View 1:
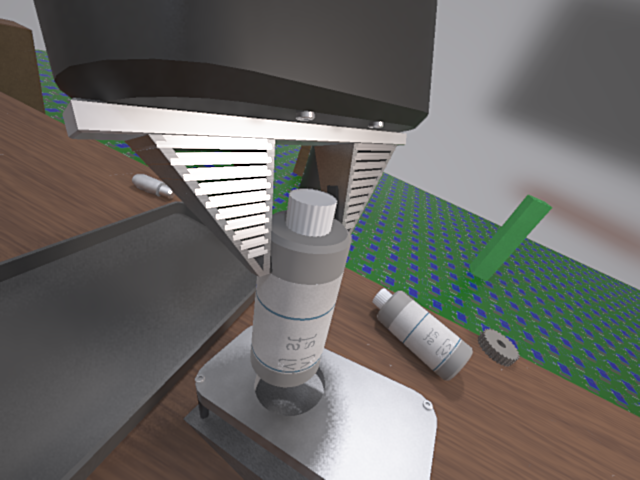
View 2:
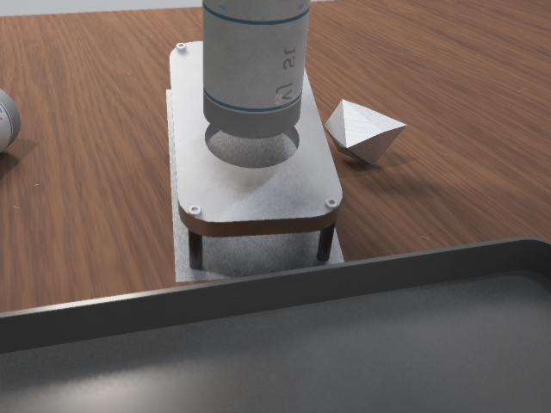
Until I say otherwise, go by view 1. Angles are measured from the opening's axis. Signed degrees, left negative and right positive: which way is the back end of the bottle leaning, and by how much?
+5°

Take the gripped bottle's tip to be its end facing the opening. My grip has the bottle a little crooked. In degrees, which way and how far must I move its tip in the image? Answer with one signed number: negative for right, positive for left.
-5°

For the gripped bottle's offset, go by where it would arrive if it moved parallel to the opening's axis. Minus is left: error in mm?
-3.2 mm

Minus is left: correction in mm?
3.2 mm

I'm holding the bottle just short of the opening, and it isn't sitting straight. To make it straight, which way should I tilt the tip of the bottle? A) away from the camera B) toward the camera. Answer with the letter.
B

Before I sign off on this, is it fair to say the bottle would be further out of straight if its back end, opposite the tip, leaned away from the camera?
No

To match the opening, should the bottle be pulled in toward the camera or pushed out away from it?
Pulled in
